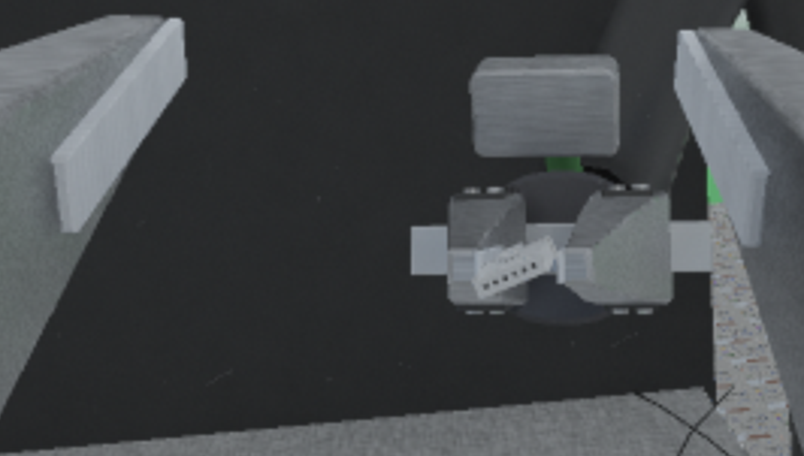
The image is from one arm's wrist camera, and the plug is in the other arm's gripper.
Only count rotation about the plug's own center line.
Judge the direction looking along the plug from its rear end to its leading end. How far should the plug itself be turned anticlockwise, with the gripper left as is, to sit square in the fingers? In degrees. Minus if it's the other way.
22.5
